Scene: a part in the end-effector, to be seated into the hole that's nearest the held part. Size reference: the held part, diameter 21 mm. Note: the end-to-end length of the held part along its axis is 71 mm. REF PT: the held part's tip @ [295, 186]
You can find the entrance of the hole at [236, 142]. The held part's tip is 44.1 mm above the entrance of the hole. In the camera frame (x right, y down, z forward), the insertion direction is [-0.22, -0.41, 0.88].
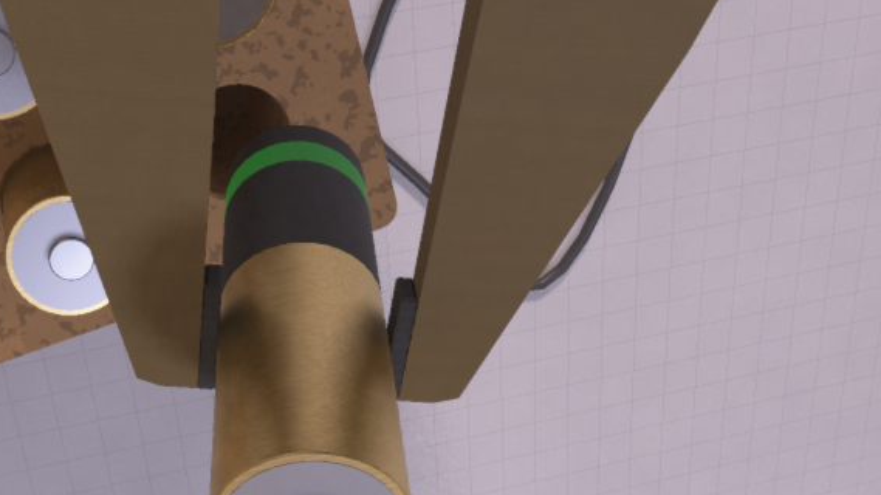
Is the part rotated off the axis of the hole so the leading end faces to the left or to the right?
right

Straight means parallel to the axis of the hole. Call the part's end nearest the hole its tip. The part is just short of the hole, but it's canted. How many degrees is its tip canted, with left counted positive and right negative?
-12°

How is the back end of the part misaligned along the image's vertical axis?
Tilted down

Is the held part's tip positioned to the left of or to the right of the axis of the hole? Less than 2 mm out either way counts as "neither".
neither

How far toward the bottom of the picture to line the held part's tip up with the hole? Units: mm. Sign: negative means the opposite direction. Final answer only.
4.8
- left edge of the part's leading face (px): [226, 183]
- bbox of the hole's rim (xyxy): [180, 84, 292, 197]
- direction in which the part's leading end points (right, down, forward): [0.00, -0.61, 0.80]
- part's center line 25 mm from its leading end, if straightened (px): [341, 242]
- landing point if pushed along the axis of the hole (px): [237, 117]
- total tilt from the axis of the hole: 18°
